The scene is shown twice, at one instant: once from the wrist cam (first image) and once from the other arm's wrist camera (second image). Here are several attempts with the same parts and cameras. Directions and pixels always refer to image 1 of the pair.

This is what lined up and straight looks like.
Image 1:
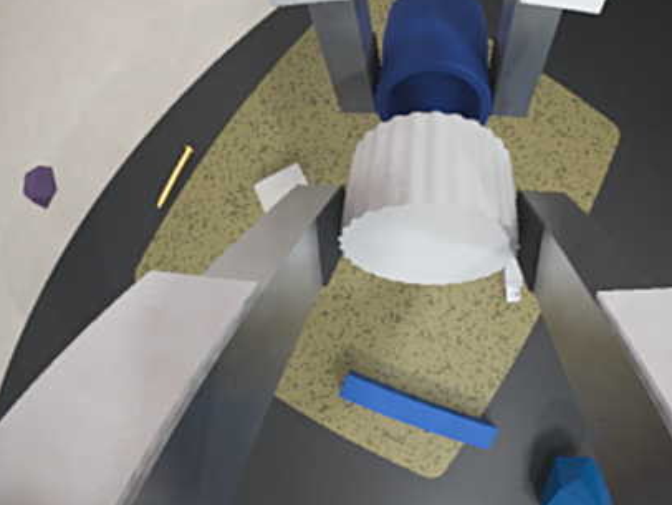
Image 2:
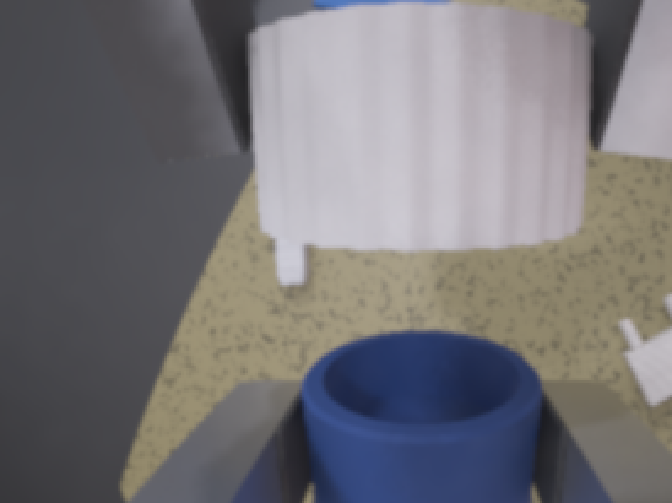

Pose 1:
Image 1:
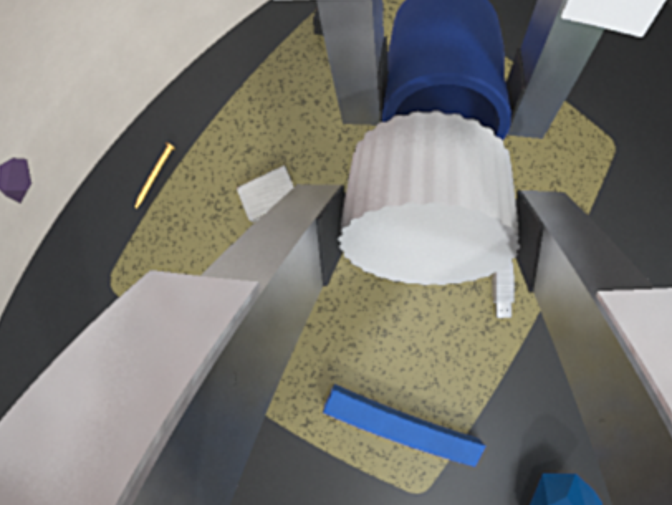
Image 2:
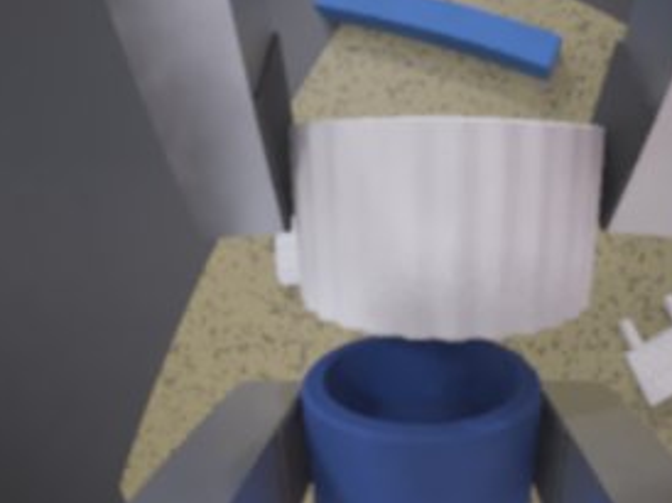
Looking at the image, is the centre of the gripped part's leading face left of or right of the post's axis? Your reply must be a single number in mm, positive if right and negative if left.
-4.8
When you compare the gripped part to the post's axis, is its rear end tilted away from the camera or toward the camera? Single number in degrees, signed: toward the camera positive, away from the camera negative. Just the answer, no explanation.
0
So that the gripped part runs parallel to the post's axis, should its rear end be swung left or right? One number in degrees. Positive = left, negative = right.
0

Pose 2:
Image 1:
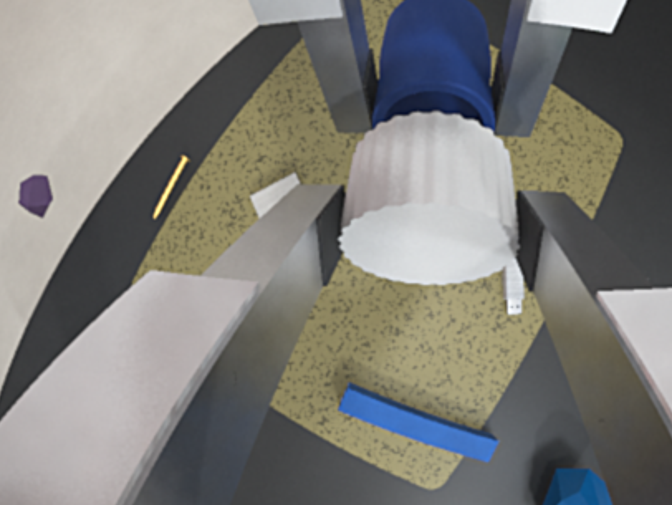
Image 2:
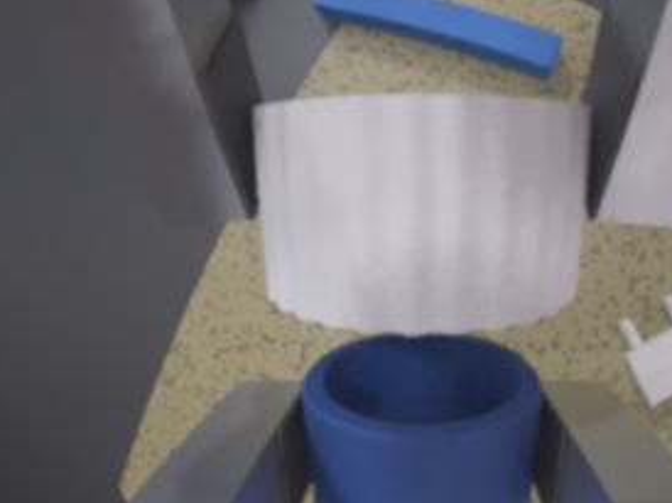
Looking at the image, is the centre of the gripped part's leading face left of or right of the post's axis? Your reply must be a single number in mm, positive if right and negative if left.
-0.2
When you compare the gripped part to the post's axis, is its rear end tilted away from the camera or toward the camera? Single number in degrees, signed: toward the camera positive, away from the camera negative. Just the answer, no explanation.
0
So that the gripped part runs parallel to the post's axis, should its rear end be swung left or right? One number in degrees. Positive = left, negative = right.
0

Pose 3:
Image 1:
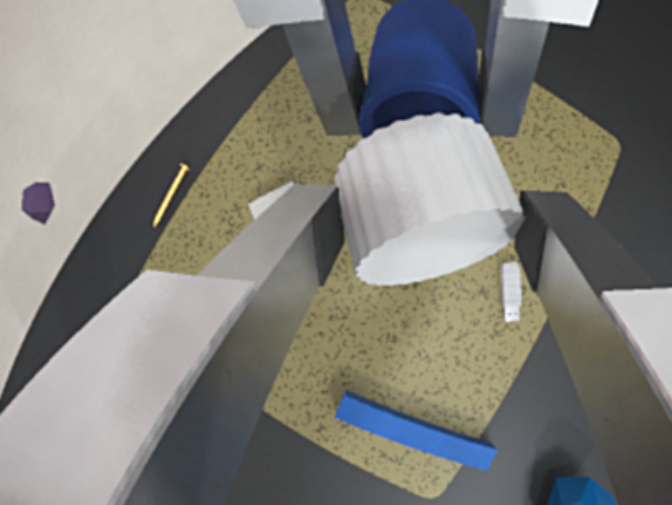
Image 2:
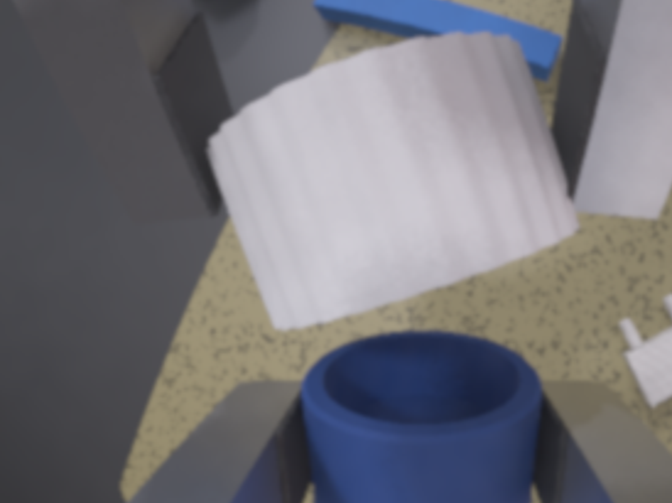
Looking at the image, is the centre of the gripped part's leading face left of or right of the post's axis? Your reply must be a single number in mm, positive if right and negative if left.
-0.8
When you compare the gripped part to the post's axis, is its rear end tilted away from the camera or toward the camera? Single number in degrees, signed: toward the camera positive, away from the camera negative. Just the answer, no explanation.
-8
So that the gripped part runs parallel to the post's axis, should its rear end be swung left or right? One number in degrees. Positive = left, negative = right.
19
